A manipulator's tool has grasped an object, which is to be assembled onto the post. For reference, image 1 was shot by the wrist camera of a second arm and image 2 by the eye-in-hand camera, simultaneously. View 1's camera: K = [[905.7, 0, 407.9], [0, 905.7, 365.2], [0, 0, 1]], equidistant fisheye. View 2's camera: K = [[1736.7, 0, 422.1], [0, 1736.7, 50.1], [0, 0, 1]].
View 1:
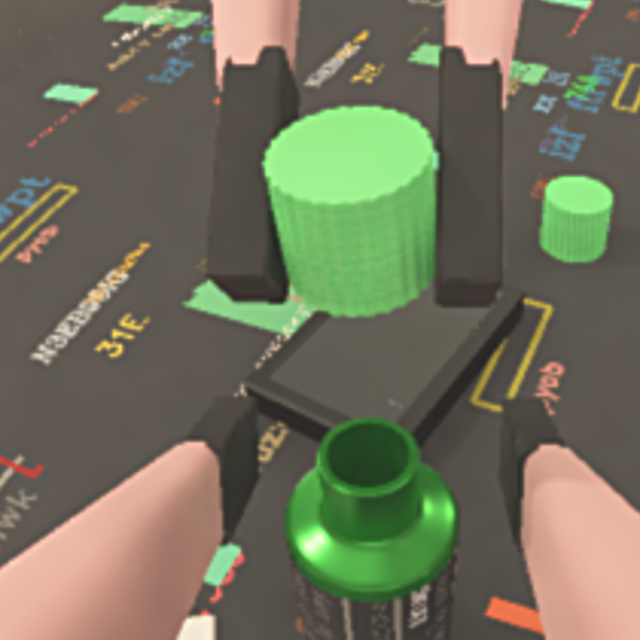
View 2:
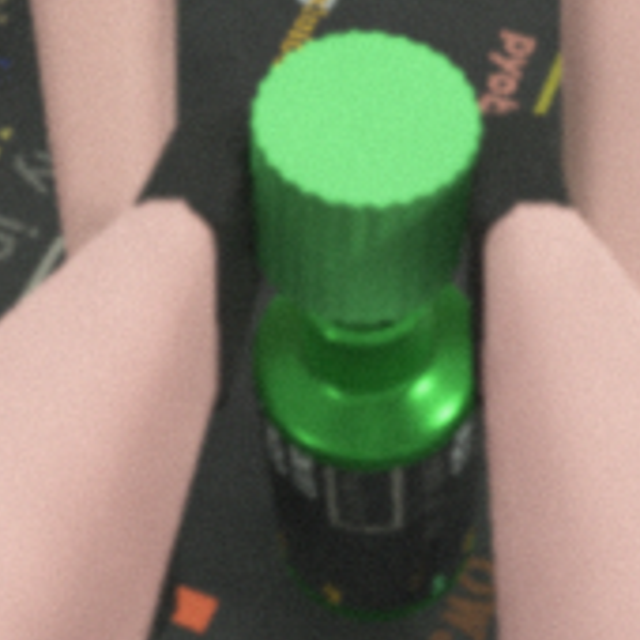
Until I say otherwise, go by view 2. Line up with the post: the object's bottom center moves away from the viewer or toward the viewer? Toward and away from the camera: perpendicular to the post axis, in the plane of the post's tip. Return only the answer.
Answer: Away
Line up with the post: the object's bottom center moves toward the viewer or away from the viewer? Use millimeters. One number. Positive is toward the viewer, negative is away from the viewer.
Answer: -11.6
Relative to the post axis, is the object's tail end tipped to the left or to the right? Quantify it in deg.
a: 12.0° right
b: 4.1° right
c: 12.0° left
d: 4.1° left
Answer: b
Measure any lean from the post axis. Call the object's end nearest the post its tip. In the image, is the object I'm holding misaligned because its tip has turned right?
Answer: No
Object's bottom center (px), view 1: (363, 262)
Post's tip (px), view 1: (368, 454)
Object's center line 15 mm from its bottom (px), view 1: (351, 180)
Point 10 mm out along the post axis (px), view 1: (365, 412)
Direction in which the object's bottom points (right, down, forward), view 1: [0.07, 0.65, 0.75]
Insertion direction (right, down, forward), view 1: [0.00, 0.71, 0.71]
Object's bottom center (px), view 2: (358, 236)
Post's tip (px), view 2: (364, 284)
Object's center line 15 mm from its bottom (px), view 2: (365, 146)
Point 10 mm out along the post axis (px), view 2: (362, 241)
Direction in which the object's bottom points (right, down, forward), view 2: [-0.07, 0.67, 0.74]
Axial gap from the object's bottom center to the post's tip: 29.5 mm
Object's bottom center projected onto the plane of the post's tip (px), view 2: (366, 369)
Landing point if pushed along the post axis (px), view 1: (369, 400)
